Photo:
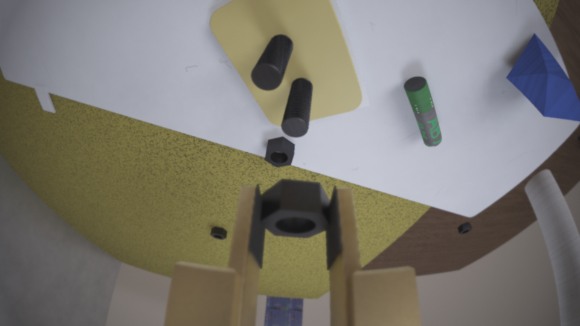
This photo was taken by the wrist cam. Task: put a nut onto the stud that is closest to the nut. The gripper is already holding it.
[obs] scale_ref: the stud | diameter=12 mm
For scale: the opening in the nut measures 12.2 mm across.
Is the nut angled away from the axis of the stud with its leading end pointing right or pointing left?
Left
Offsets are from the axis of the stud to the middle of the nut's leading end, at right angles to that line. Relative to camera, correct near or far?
Far
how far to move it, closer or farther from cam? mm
farther, 2.3 mm
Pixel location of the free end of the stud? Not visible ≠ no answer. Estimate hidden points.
(294, 128)
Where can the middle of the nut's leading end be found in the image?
(296, 196)
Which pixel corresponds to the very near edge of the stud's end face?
(295, 118)
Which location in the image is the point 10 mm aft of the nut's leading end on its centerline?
(295, 225)
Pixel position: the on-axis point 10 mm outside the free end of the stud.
(291, 145)
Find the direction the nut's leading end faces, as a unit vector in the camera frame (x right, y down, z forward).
[0.03, -0.77, 0.64]
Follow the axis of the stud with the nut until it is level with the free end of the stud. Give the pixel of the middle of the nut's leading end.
(305, 125)
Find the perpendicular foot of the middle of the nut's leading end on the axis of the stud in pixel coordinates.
(281, 198)
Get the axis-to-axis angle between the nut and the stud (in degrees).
6
